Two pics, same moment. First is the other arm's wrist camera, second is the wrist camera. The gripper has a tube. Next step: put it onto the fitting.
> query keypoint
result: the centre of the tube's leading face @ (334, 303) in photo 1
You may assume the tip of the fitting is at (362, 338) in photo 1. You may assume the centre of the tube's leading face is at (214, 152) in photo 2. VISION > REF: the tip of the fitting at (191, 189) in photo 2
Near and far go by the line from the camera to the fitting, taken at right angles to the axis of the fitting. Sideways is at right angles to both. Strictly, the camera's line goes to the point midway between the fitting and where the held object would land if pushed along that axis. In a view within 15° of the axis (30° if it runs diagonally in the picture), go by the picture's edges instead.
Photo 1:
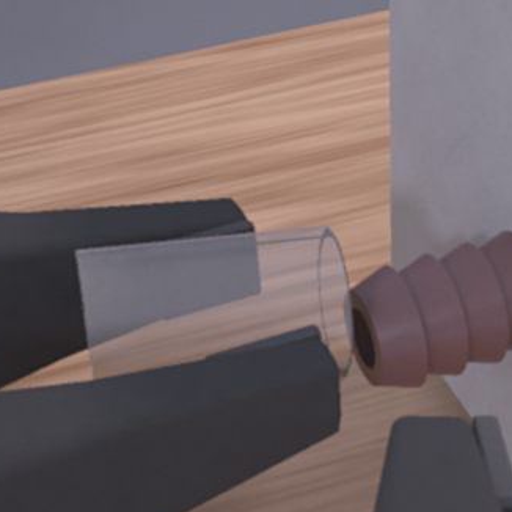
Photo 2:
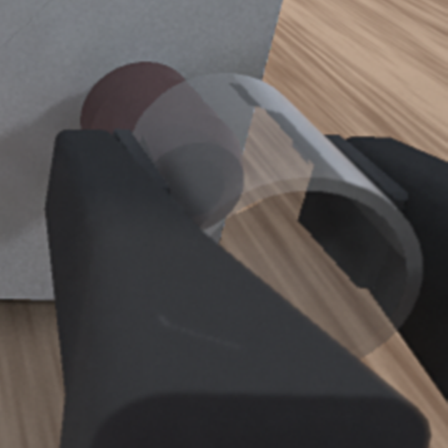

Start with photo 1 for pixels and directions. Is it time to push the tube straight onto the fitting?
Not yet. Swing the tube's back end 10 degrees down in the image and 4 degrees toward the camera, pivoting on its leading end. Move the tube 5.4 mm down in the image and 4.8 mm away from the camera. Then push it straight on.
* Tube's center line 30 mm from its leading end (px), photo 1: (102, 329)
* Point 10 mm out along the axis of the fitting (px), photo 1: (293, 359)
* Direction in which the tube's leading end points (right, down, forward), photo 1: [0.97, -0.13, 0.19]
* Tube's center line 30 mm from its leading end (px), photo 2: (290, 271)
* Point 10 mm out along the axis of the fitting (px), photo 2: (220, 229)
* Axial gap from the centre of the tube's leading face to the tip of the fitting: 3.8 mm
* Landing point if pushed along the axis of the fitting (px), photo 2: (202, 138)
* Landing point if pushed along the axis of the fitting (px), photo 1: (361, 296)
